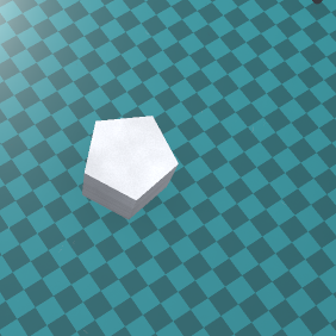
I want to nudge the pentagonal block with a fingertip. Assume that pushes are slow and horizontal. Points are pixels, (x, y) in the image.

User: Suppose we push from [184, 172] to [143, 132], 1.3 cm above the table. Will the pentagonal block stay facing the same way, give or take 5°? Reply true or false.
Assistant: false
